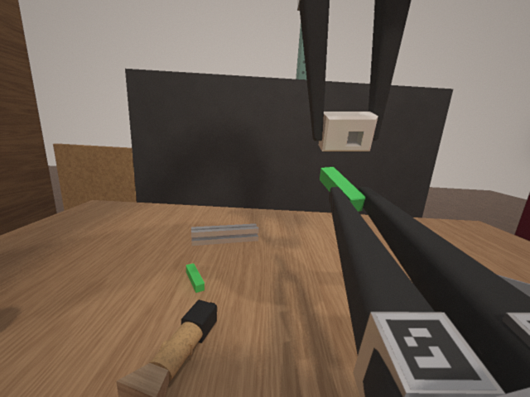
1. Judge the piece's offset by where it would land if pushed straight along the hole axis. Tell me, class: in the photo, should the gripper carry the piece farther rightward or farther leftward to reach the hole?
It should carry it farther rightward.
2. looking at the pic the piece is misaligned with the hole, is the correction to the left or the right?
to the right
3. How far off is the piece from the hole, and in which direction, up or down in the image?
20.7 mm down
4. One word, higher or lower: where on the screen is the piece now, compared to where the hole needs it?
lower
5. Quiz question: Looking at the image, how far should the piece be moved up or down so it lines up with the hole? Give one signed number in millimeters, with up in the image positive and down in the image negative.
+20.7 mm
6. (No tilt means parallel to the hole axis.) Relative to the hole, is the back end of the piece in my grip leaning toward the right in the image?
Yes
